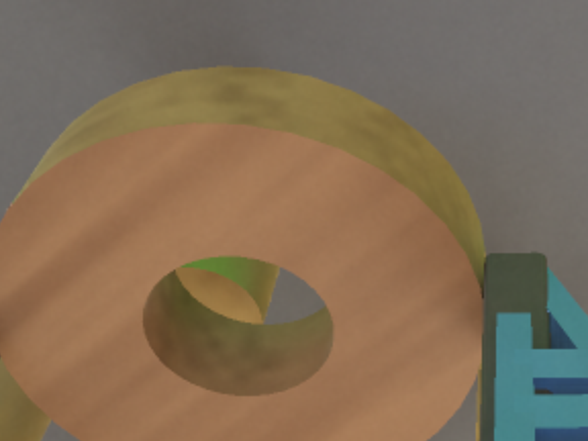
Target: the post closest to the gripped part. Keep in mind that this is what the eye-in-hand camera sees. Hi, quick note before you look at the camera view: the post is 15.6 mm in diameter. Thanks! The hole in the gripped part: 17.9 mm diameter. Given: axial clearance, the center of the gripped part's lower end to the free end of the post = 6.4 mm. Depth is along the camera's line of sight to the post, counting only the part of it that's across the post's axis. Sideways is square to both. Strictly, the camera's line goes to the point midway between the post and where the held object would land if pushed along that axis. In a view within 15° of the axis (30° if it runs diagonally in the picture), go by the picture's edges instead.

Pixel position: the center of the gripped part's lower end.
(259, 260)
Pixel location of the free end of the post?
(194, 318)
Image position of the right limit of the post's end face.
(259, 336)
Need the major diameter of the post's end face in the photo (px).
136
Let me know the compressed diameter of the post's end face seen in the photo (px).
95
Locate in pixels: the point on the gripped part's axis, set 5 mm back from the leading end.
(249, 294)
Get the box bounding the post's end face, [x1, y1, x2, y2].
[126, 267, 262, 365]
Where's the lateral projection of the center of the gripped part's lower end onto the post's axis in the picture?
(178, 361)
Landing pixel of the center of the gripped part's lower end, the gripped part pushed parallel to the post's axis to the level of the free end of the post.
(272, 219)
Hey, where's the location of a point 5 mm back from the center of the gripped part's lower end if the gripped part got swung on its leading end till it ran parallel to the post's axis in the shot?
(248, 295)
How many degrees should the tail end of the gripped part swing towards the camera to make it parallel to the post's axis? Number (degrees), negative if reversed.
-1
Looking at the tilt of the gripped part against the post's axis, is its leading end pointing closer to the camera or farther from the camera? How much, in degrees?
1° farther
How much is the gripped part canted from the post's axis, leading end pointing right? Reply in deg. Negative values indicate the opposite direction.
-1
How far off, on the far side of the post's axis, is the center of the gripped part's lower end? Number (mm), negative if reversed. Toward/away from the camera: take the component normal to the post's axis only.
-18
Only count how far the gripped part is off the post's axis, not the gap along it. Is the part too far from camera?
No
